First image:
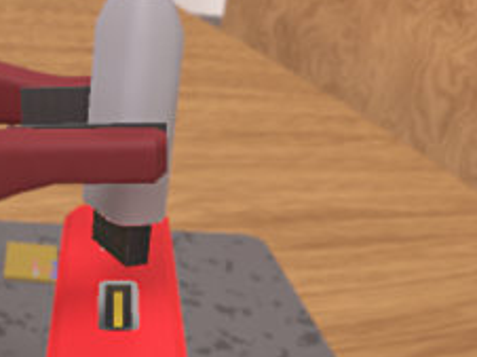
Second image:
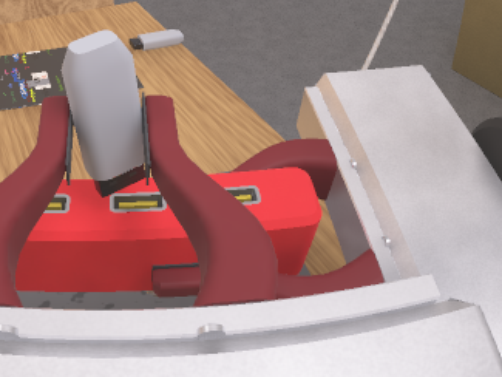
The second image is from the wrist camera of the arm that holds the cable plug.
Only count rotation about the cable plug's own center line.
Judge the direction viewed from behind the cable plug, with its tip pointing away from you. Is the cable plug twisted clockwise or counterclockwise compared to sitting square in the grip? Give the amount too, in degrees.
counterclockwise, 27°
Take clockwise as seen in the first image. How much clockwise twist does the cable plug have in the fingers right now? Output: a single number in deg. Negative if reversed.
-27
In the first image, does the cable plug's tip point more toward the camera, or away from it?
away
